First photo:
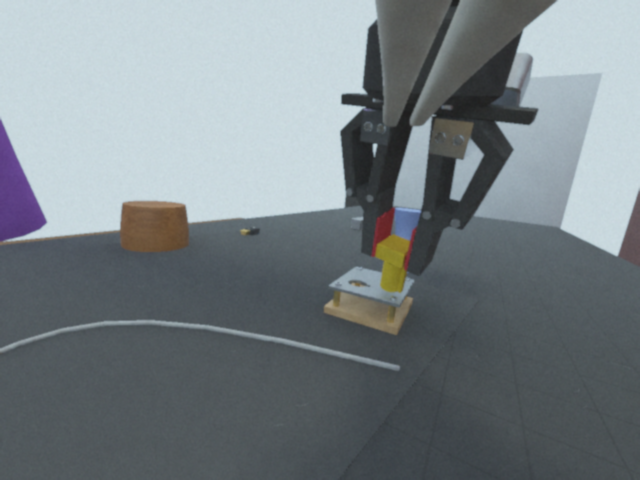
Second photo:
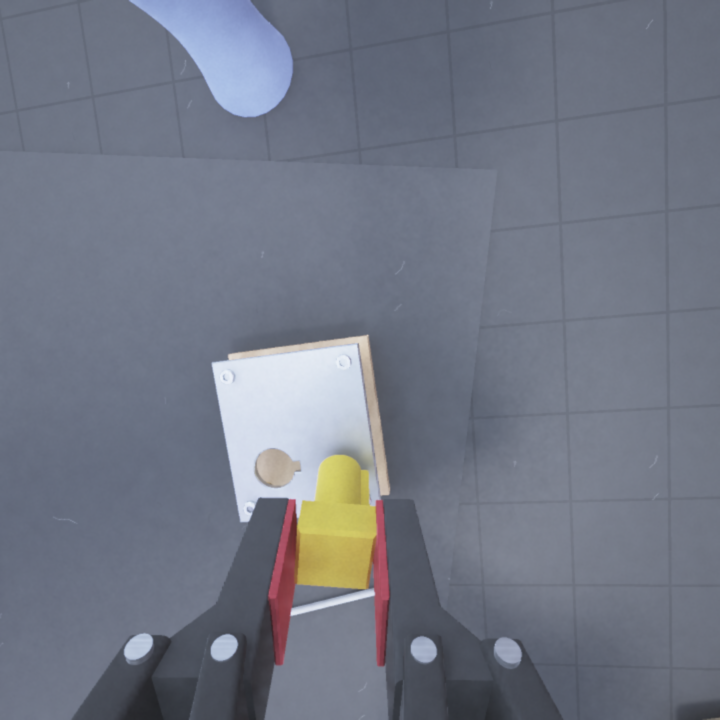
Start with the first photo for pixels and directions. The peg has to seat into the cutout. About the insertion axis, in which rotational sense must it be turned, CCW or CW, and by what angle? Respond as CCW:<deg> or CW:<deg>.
CCW:15

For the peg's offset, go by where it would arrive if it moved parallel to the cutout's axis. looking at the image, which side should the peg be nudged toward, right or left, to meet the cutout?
left

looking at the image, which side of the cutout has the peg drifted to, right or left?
right

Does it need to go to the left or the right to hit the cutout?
left

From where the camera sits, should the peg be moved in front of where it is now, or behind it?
behind

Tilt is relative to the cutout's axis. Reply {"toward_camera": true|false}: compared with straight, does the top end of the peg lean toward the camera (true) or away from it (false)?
{"toward_camera": true}
